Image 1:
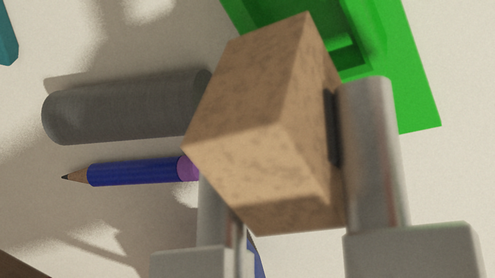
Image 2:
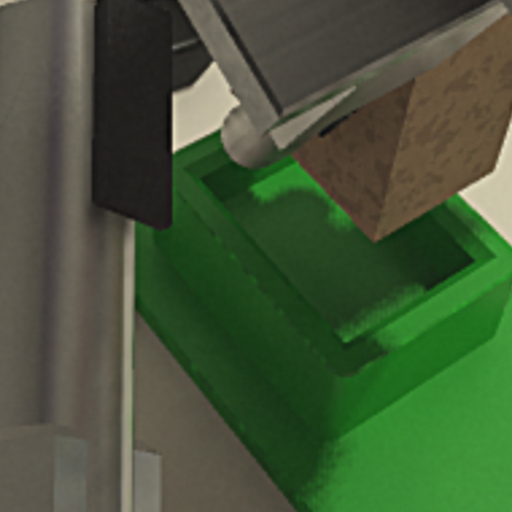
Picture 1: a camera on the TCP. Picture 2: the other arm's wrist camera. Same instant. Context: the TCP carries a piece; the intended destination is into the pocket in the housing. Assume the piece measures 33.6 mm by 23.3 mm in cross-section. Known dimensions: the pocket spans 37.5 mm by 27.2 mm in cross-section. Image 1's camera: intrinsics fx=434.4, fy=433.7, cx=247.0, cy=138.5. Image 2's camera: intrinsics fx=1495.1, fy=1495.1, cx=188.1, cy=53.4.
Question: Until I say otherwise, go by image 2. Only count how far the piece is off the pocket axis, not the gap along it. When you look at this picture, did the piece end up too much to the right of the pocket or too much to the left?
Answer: right

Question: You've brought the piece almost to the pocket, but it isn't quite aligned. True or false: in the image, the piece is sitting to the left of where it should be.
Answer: False

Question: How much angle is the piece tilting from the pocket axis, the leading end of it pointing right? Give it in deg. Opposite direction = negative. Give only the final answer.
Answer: +0.1

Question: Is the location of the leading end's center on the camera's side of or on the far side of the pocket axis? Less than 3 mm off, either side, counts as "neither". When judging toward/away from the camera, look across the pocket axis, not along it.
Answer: neither

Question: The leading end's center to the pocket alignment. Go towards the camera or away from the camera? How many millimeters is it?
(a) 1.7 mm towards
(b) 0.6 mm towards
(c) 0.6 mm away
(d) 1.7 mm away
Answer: c

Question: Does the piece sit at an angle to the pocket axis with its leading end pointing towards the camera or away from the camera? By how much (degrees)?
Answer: 0.0°

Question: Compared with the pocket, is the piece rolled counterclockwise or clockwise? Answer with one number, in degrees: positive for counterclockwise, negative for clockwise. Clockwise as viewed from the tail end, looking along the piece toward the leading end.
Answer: 0.0
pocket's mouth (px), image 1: [302, 33]
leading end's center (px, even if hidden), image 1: [293, 75]
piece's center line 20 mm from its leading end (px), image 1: [281, 124]
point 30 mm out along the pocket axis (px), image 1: [287, 94]
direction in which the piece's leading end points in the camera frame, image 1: [0.22, -0.70, 0.68]
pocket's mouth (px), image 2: [337, 211]
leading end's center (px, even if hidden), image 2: [359, 132]
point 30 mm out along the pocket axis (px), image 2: [364, 86]
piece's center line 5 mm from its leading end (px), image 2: [364, 110]
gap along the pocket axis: 20.5 mm
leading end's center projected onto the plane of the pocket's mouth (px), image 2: [340, 215]
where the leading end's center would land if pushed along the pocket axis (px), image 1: [303, 35]

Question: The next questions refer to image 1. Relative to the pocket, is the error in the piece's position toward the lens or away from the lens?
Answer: Away from the lens

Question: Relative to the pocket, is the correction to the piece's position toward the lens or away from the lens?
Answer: Toward the lens

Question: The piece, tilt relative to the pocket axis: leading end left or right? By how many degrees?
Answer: 0.1° right
